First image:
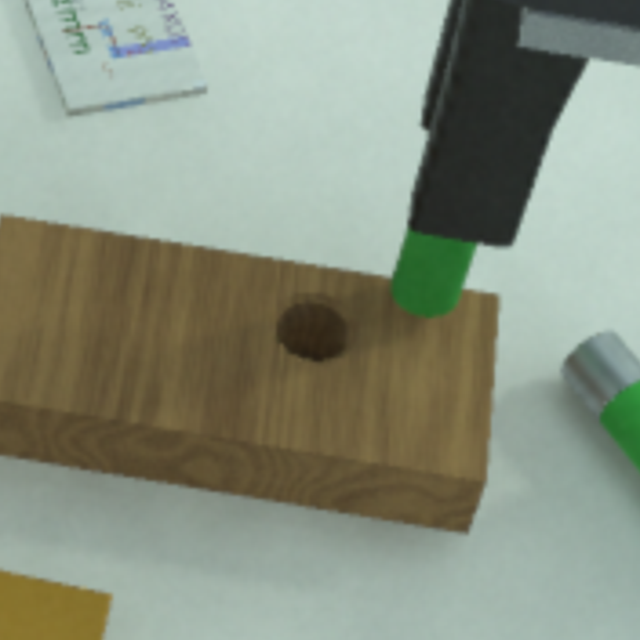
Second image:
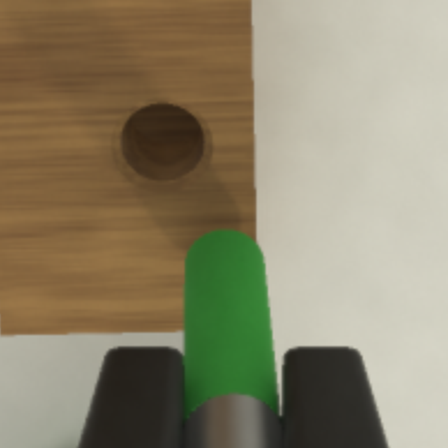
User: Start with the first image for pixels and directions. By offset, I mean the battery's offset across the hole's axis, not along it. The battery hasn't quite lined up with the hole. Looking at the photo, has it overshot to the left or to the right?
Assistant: It has overshot to the right.
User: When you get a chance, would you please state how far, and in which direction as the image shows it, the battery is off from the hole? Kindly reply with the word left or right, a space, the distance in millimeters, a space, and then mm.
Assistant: right 14.4 mm
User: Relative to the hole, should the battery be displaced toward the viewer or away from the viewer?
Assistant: Toward the viewer
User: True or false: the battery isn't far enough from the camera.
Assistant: False
